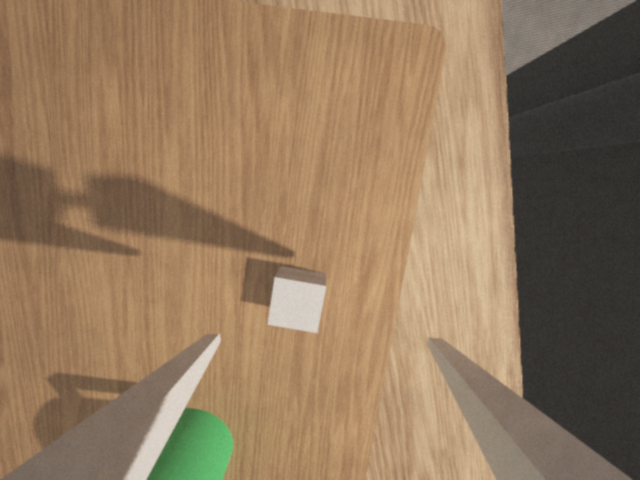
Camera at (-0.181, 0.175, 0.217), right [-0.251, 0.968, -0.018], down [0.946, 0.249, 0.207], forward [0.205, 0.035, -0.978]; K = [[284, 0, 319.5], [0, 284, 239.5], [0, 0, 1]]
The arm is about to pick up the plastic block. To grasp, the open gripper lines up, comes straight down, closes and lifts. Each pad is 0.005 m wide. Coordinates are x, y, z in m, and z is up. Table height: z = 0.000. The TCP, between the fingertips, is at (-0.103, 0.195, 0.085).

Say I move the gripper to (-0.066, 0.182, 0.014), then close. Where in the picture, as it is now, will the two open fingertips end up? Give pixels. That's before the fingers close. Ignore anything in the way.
(227, 326) and (364, 328)

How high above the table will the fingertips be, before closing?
0.014 m

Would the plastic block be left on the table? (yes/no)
yes

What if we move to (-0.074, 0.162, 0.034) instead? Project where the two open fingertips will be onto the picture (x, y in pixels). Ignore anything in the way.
(193, 324) and (344, 326)

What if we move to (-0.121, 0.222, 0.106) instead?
(270, 342) and (519, 347)
